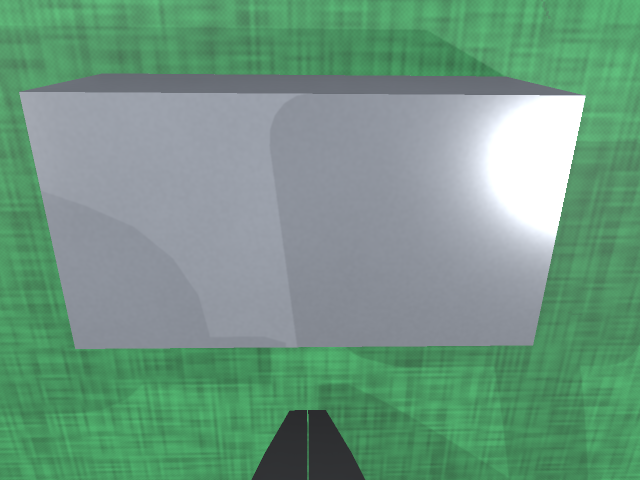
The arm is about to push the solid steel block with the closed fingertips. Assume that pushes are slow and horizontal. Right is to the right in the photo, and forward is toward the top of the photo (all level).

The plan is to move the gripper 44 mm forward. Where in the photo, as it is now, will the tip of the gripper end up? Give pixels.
(305, 221)

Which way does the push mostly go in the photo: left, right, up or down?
up

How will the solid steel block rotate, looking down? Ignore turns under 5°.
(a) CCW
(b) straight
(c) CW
b
